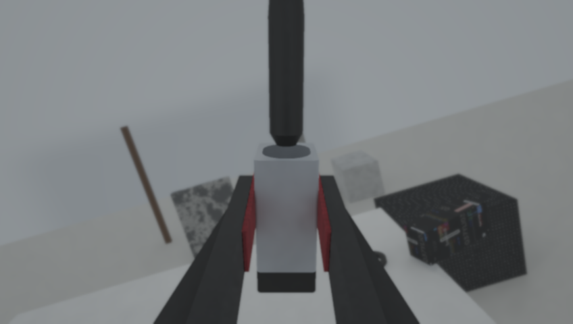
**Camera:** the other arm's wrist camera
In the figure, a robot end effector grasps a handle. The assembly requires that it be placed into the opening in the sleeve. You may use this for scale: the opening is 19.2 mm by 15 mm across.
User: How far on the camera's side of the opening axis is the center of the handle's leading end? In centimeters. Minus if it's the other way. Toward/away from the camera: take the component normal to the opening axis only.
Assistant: -0.2
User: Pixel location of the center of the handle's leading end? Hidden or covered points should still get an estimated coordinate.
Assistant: (286,143)
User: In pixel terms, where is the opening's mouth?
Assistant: (286,150)
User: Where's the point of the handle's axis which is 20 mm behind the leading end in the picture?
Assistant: (286,78)
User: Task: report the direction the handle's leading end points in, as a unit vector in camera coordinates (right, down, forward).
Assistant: [0.00, 0.96, 0.27]
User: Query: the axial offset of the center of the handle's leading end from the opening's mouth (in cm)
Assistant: 0.2
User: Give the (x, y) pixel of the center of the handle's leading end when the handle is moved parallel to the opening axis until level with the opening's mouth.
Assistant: (286,149)
